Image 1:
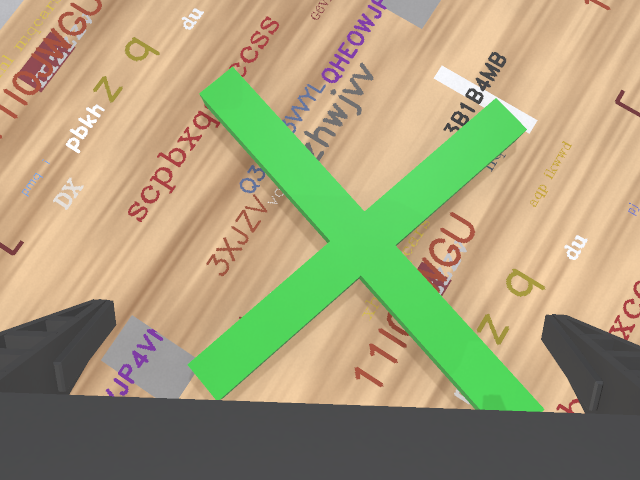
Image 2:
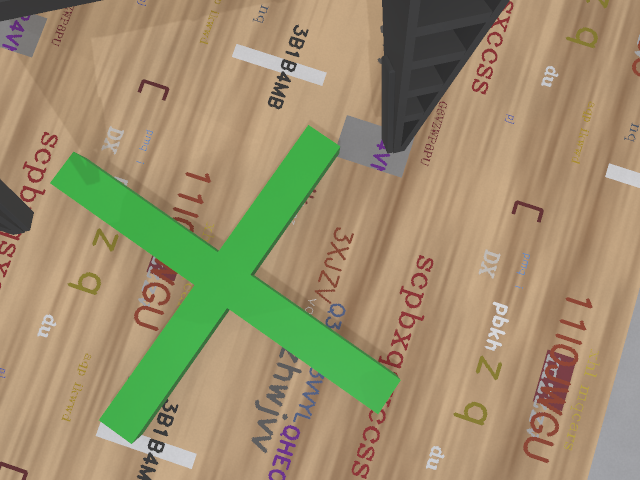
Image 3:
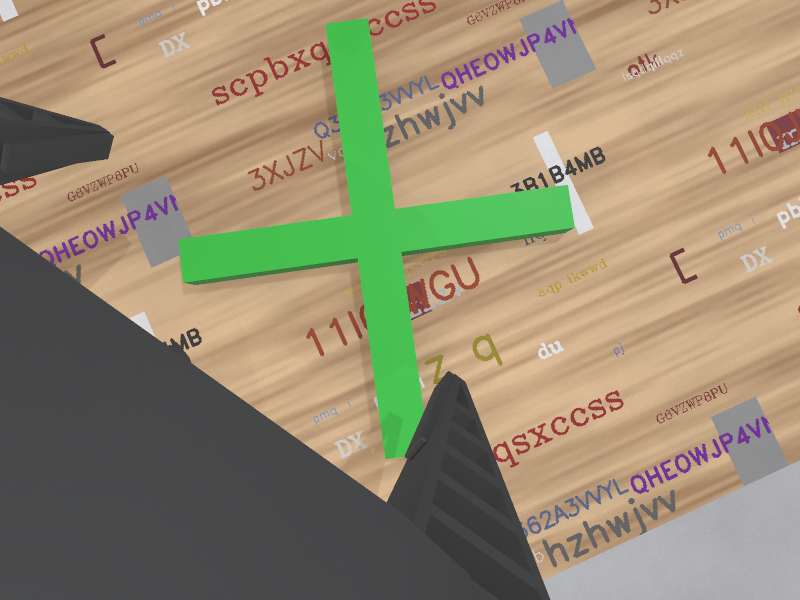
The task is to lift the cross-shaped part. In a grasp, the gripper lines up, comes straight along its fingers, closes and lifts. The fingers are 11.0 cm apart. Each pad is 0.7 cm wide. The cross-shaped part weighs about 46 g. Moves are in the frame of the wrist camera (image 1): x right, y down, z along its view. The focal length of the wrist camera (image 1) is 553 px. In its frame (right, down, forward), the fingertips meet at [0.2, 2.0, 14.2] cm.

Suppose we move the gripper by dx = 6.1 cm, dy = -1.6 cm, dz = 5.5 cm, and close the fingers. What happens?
A finger hits the cross-shaped part on the way in.
